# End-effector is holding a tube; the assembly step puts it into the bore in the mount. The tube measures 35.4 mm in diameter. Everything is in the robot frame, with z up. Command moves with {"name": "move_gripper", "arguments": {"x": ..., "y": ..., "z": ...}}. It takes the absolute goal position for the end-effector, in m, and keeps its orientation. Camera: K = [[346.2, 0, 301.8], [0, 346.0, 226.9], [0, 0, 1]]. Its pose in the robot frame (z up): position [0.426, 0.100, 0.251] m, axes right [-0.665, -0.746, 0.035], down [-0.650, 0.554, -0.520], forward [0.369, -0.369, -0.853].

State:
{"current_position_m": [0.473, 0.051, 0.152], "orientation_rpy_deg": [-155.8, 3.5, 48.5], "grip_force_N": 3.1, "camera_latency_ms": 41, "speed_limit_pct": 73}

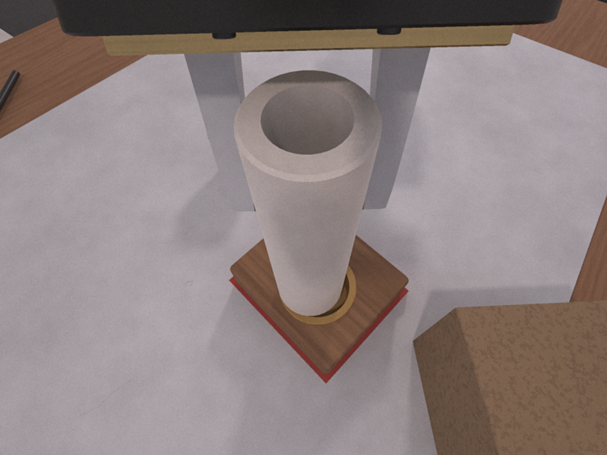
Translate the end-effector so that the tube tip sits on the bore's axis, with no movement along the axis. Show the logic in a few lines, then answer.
Now at [0.473, 0.051, 0.152]
Move by [-0.002, -0.003, 0.000]
x: 0.473 - 0.002 = 0.471
y: 0.051 - 0.003 = 0.048
z: 0.152 + 0.000 = 0.152
=> {"name": "move_gripper", "arguments": {"x": 0.471, "y": 0.048, "z": 0.152}}
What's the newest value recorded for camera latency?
41 ms
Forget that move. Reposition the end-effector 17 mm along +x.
{"name": "move_gripper", "arguments": {"x": 0.490, "y": 0.051, "z": 0.152}}
